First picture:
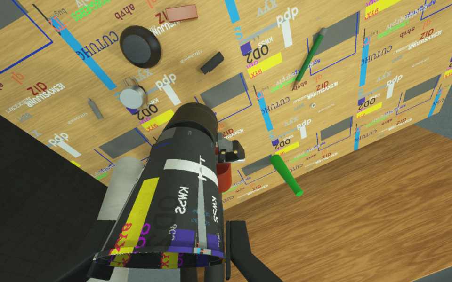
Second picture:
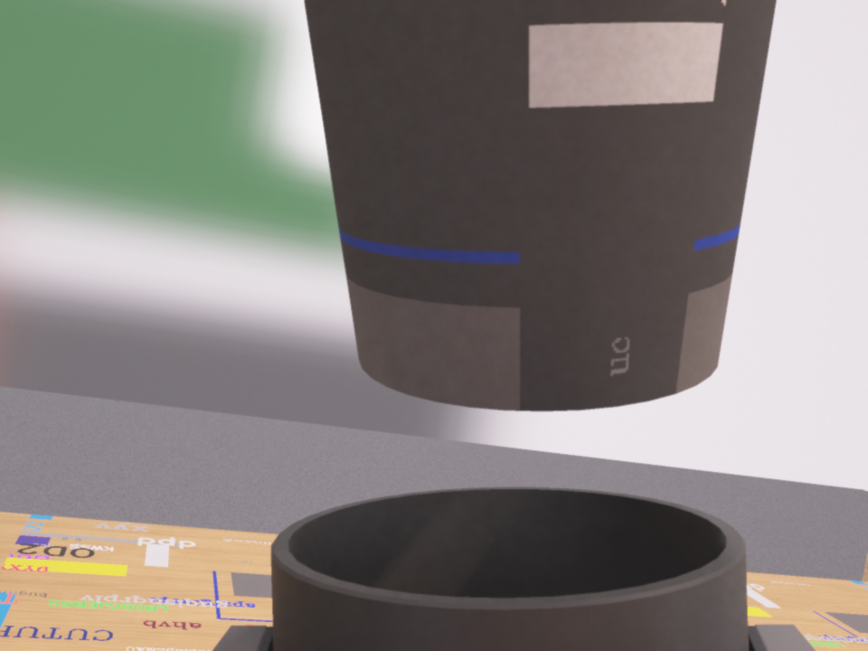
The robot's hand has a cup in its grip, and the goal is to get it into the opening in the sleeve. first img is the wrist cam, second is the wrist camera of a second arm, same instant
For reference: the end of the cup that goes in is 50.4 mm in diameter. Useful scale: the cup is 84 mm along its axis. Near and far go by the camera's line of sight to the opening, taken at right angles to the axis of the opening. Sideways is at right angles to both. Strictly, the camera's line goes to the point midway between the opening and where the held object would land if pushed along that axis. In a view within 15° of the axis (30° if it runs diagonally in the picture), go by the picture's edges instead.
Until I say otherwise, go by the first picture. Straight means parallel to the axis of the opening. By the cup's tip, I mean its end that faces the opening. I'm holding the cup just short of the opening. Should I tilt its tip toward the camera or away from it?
Away from the camera.
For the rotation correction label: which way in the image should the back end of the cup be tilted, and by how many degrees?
Left, 7°
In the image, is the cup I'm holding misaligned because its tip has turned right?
No
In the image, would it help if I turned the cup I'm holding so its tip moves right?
Yes
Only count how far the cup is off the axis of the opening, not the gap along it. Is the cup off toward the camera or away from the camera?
toward the camera
